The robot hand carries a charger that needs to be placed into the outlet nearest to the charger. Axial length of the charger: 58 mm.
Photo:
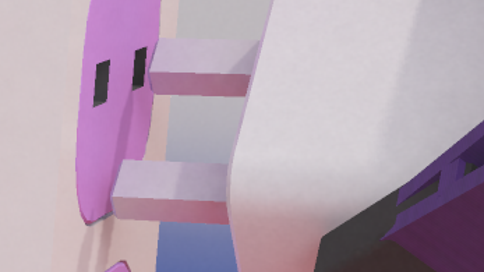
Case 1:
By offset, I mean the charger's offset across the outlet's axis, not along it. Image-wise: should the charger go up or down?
Up
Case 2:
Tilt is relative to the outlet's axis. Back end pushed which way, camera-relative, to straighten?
Away from the camera.
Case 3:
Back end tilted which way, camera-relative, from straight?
Toward the camera.
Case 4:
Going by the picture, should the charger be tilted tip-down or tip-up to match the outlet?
tip-up
